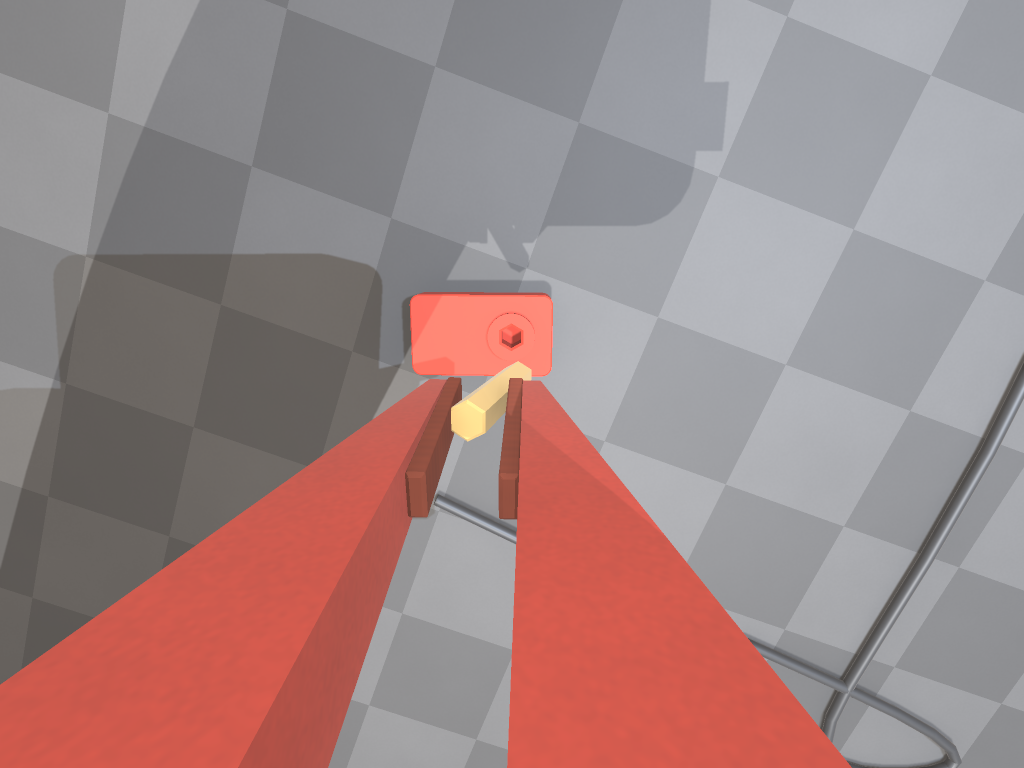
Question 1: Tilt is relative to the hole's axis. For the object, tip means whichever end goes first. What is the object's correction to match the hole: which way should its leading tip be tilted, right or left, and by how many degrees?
Left, 12 degrees
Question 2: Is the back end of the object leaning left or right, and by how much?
Left, 12°
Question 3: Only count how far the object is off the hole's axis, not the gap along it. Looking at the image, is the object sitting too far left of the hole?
No
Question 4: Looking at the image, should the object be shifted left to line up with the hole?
Yes
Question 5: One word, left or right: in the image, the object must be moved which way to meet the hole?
left
